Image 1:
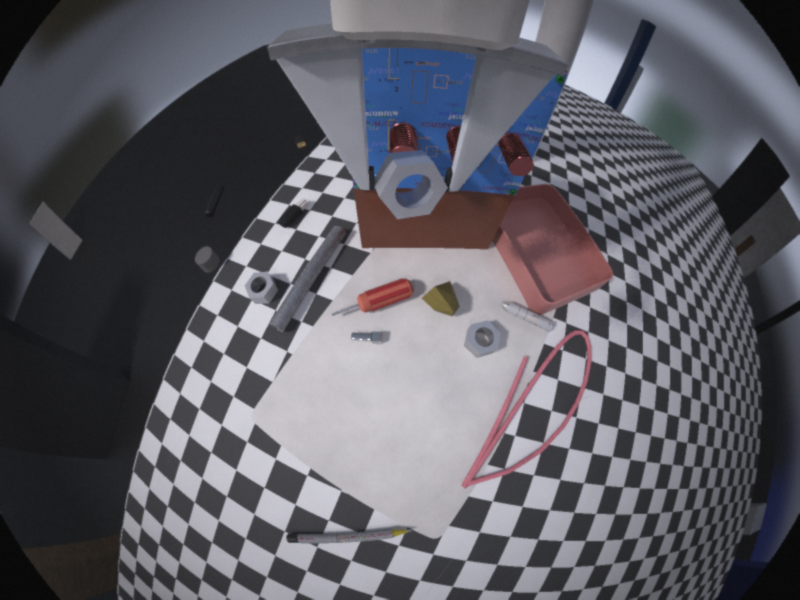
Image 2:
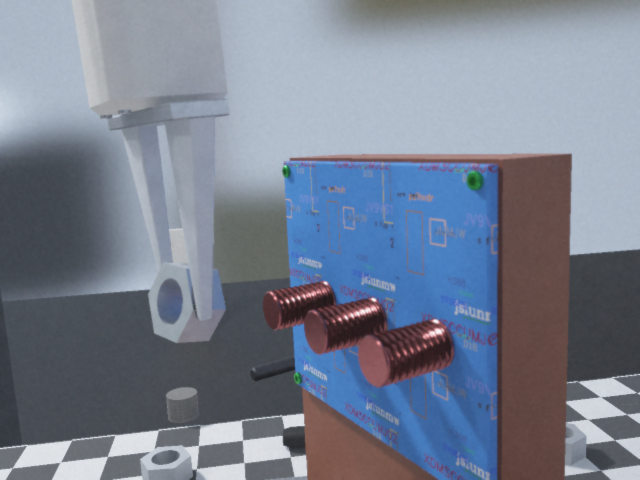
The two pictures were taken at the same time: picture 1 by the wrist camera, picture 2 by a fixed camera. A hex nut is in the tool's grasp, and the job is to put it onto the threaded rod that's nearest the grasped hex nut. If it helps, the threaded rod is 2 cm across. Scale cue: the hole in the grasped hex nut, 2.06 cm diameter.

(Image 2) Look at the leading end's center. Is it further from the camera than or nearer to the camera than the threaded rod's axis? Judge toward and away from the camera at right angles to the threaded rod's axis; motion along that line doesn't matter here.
nearer
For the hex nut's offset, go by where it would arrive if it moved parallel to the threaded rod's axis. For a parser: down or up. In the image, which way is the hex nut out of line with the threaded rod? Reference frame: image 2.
up
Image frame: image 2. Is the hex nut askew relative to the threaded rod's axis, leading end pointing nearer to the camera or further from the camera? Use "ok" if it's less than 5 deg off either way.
further
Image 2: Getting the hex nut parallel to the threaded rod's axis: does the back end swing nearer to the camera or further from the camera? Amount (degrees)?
18 deg further
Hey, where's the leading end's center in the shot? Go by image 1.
(405, 177)
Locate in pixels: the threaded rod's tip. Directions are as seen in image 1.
(404, 157)
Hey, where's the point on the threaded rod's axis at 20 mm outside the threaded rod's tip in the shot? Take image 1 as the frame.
(405, 175)
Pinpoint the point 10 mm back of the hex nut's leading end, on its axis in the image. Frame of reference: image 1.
(410, 185)
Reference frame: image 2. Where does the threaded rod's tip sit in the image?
(270, 311)
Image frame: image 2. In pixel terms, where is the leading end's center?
(202, 301)
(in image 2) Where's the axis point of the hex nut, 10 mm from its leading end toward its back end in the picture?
(183, 301)
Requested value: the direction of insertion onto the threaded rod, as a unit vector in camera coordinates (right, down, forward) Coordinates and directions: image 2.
[0.86, -0.13, 0.50]
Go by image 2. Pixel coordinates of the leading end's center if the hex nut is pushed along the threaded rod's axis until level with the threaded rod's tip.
(268, 289)
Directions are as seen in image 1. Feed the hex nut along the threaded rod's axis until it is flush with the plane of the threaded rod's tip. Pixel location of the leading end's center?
(403, 144)
